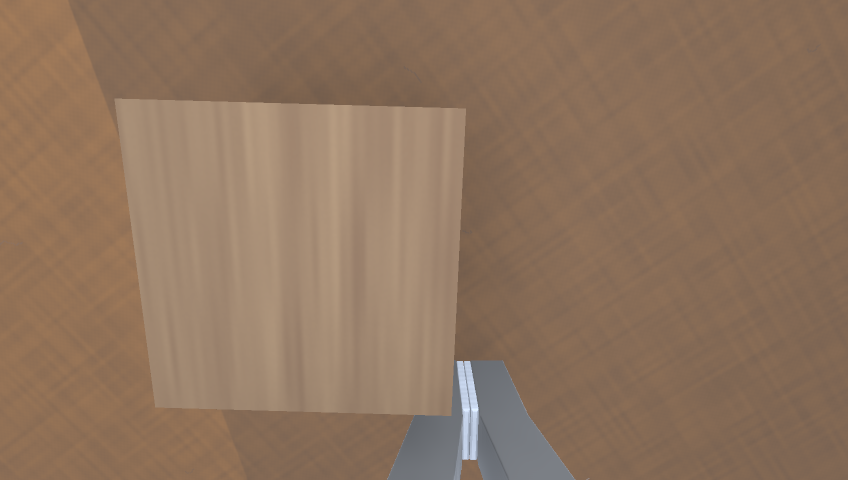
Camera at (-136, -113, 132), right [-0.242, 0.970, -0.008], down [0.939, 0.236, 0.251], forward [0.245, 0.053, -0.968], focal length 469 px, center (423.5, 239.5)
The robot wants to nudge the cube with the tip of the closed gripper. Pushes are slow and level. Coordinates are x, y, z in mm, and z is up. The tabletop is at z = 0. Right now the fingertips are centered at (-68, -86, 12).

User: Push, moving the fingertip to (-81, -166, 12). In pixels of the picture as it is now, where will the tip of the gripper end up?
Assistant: (188, 275)

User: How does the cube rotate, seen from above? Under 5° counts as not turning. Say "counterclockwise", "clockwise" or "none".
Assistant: clockwise

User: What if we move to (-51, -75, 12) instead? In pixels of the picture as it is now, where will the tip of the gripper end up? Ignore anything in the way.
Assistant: (483, 438)

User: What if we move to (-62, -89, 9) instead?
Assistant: (445, 390)
